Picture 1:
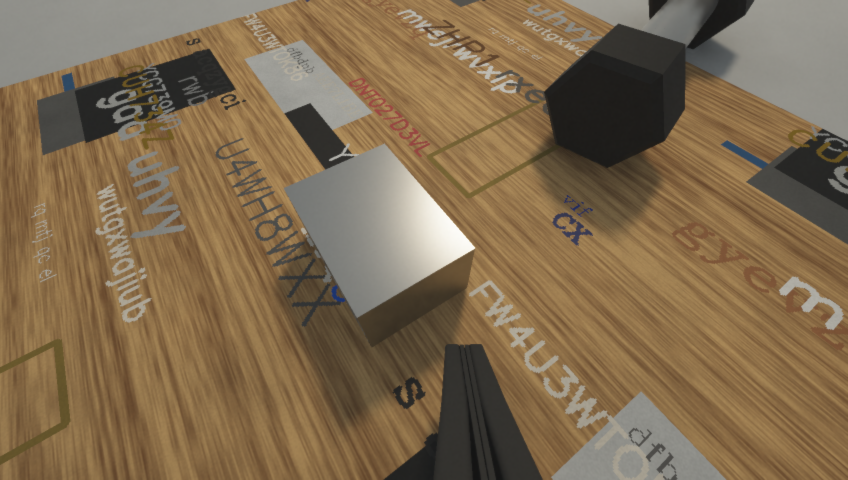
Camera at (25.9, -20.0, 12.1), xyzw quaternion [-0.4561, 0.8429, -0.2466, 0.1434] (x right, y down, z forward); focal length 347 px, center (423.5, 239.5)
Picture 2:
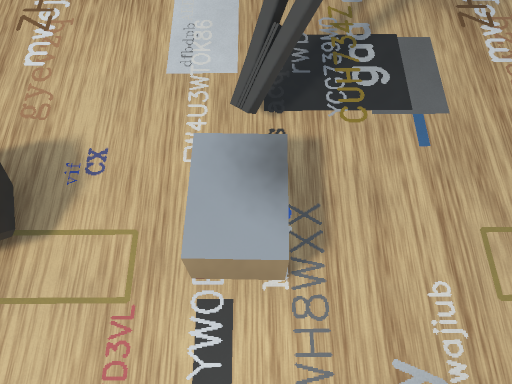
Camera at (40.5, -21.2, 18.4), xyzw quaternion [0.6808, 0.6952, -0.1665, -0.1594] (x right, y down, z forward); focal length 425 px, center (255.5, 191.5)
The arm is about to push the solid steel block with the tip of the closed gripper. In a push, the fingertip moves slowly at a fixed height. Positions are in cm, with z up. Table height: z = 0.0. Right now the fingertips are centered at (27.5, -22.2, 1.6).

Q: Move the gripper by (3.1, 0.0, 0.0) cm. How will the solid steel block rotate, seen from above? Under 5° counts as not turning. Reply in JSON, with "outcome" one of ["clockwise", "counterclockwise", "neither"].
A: {"outcome": "neither"}

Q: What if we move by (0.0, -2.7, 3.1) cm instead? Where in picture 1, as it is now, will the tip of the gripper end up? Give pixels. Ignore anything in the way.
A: (563, 265)

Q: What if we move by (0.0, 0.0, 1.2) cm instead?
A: (467, 348)
